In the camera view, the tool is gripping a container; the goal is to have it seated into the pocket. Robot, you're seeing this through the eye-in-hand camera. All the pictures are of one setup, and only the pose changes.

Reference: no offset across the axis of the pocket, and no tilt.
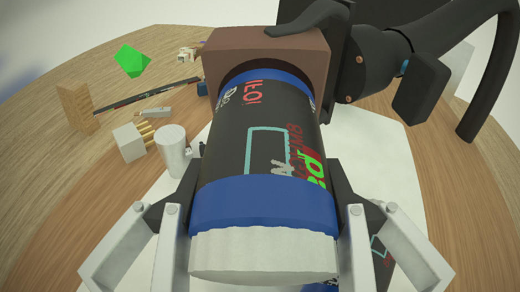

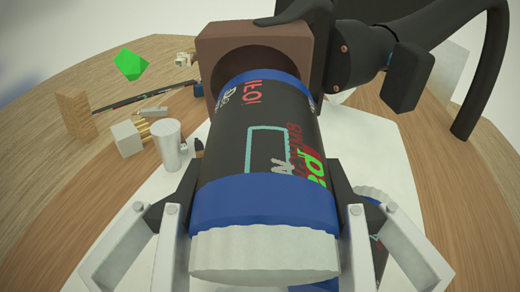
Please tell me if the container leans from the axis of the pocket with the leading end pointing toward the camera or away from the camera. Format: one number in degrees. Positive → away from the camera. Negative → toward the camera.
-2.0
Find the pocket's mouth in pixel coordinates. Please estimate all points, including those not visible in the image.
[255, 87]

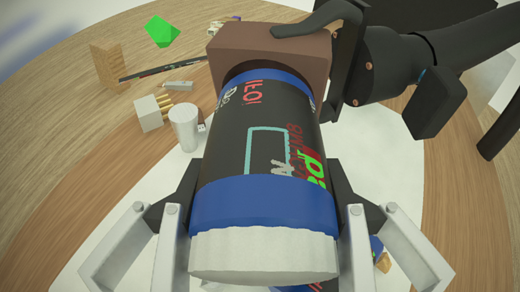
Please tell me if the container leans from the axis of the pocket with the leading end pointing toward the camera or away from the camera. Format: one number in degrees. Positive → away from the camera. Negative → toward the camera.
8.8
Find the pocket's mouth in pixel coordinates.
[266, 98]

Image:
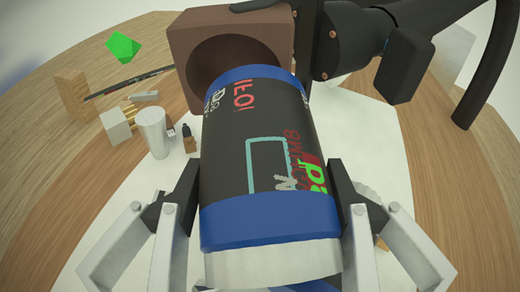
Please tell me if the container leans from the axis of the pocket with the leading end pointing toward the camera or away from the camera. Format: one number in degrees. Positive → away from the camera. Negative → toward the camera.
-3.4
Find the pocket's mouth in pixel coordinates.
[232, 78]

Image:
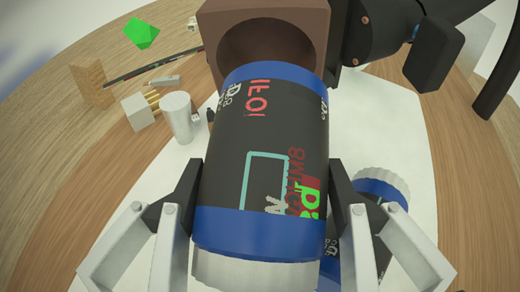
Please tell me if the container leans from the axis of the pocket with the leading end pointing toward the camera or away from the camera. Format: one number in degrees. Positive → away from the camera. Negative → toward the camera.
-10.5
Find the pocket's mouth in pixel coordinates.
[265, 62]

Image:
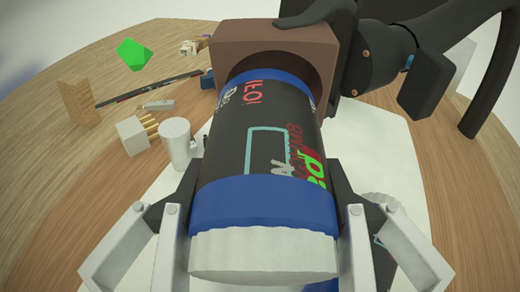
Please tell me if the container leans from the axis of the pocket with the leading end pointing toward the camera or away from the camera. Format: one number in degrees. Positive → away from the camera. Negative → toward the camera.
1.6
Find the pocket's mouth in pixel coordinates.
[273, 93]

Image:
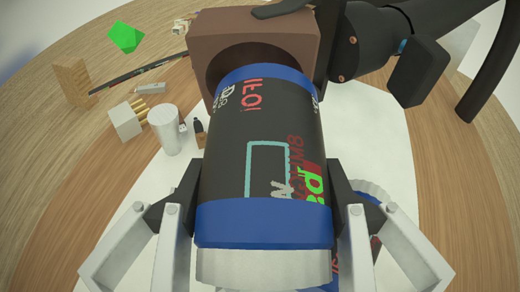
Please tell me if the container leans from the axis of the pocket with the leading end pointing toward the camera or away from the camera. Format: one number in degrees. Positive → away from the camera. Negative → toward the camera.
-2.1
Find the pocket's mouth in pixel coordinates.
[254, 83]

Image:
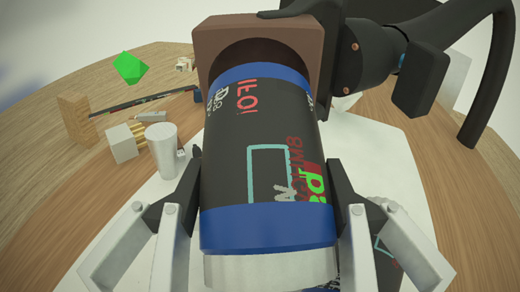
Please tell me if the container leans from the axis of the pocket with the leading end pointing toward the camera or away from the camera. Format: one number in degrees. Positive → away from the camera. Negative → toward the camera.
-18.1
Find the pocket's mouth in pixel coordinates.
[258, 86]
